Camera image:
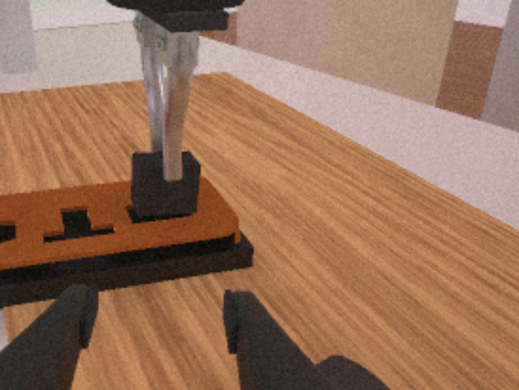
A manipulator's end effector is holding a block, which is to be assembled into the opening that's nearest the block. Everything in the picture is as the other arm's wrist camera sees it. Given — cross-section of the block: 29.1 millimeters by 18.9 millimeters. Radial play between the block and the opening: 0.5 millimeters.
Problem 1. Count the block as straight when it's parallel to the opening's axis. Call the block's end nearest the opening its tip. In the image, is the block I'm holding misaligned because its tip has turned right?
No
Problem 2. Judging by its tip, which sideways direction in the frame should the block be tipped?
Right
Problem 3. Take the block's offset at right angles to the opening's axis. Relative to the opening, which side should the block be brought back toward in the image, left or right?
Left
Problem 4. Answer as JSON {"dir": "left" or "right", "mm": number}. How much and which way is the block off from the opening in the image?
{"dir": "right", "mm": 2}
